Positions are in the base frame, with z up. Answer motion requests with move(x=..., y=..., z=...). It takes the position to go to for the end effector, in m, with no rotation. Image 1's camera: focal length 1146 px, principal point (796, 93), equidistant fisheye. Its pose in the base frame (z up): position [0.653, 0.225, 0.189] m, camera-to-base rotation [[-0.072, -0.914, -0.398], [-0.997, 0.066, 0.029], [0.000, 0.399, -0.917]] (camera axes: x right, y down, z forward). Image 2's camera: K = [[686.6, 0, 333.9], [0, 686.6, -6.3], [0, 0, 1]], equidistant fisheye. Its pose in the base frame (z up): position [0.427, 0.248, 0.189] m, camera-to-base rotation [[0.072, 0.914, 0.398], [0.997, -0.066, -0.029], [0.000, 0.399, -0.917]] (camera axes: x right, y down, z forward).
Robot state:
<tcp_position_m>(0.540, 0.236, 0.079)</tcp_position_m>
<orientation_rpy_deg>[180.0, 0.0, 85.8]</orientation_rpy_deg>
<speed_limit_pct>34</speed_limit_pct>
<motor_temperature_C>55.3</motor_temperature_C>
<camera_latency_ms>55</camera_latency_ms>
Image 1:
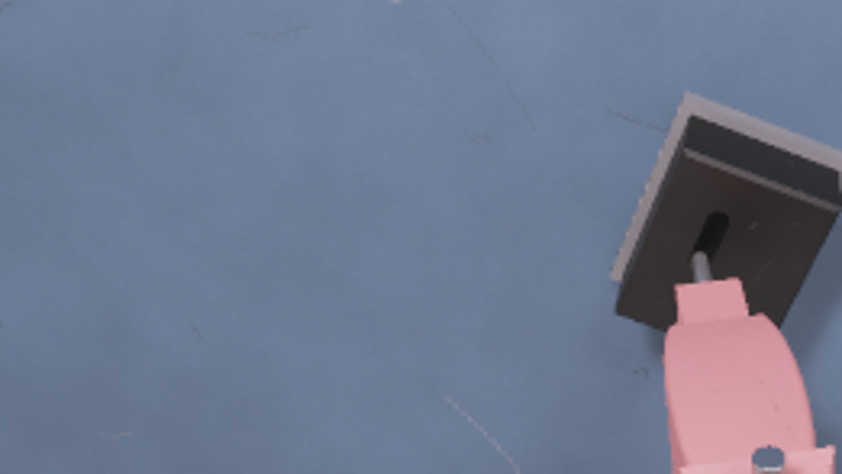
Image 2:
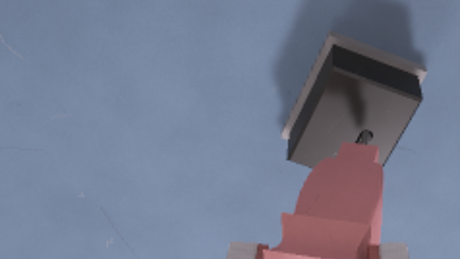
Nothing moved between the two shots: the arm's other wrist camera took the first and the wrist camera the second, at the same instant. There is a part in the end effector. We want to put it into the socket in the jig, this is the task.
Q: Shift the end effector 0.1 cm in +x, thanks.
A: move(x=0.541, y=0.236, z=0.079)

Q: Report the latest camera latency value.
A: 55 ms

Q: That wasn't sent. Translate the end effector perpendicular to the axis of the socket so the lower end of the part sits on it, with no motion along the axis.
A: move(x=0.544, y=0.234, z=0.079)
